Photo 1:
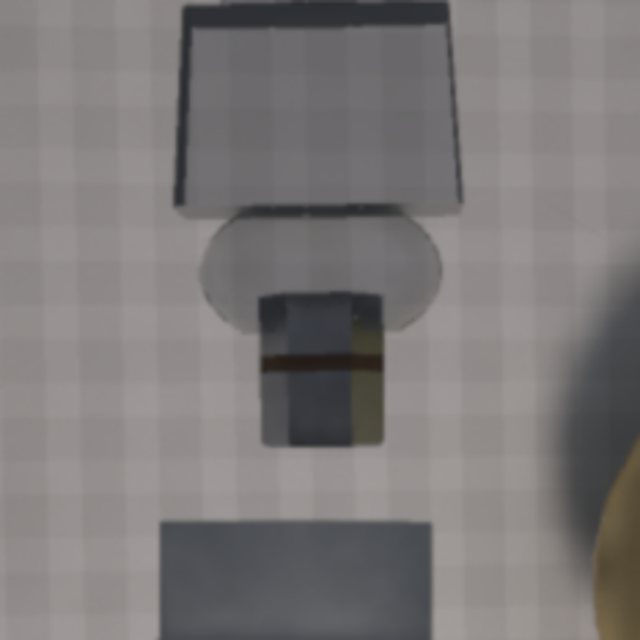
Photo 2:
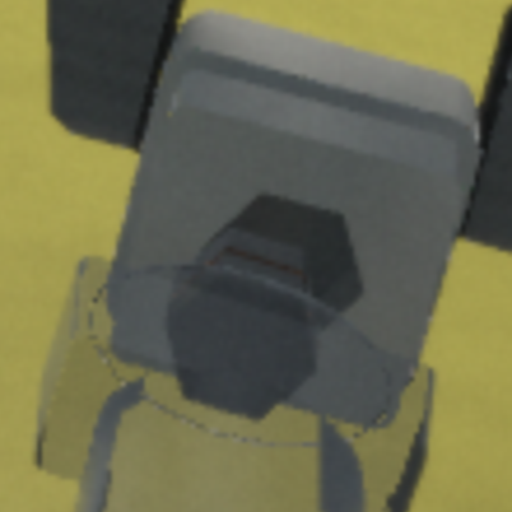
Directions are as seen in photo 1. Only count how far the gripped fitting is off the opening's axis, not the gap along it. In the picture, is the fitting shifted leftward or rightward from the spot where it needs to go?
It's shifted rightward.

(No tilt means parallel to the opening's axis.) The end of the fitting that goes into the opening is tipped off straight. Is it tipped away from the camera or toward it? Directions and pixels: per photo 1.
away
